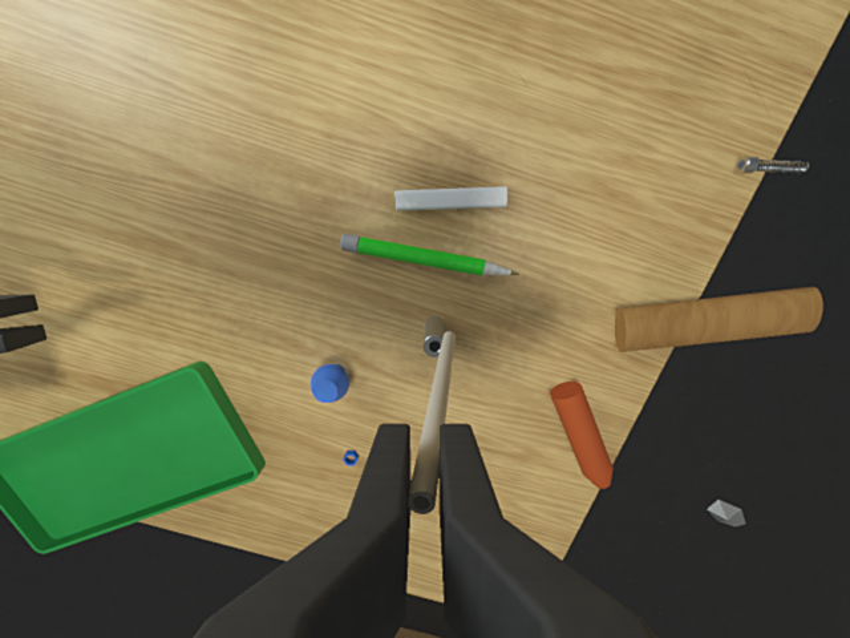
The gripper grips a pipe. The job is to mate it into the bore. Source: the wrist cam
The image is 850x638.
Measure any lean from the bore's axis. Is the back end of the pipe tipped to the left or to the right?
left

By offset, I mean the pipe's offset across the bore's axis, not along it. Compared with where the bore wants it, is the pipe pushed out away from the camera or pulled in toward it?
Pulled in

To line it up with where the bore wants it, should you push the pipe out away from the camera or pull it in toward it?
Push out
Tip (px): [449, 337]
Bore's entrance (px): [435, 346]
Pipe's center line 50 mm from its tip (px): [442, 377]
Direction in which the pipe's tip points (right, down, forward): [0.12, -0.26, 0.96]
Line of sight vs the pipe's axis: 18°
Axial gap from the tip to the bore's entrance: 6.7 mm
